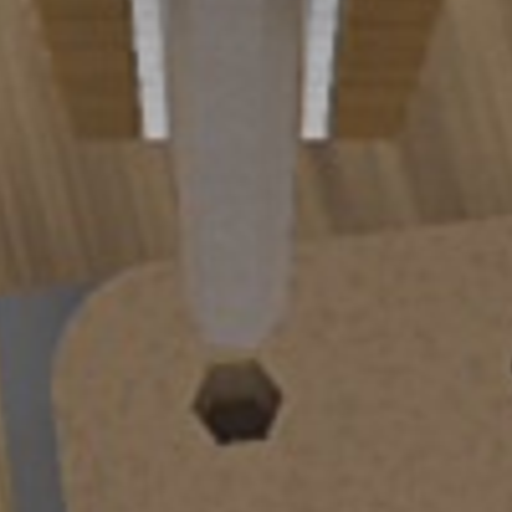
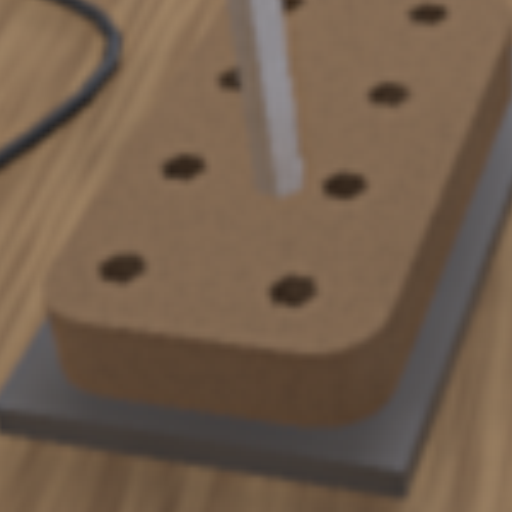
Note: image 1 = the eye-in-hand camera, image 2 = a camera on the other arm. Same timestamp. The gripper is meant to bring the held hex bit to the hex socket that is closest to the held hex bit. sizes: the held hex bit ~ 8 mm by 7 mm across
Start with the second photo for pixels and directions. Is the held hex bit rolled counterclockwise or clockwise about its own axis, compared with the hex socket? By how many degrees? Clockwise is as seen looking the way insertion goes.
clockwise, 12.4°
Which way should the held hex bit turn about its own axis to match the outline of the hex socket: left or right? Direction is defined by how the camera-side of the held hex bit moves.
right
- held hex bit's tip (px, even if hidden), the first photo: (235, 305)
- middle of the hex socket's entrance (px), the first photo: (237, 402)
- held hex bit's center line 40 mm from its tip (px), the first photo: (233, 18)
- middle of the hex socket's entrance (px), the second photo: (293, 290)
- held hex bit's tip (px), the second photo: (279, 184)
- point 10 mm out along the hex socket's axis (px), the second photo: (286, 240)
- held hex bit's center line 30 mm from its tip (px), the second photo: (255, 12)
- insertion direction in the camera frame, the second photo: [0.07, 0.78, 0.62]
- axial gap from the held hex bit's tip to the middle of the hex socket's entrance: 20.8 mm
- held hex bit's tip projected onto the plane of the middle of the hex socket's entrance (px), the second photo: (293, 290)
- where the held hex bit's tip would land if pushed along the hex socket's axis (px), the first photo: (236, 402)
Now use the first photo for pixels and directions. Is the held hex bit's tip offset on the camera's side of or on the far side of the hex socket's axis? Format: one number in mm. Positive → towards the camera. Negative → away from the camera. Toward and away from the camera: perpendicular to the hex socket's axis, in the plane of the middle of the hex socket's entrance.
0.0
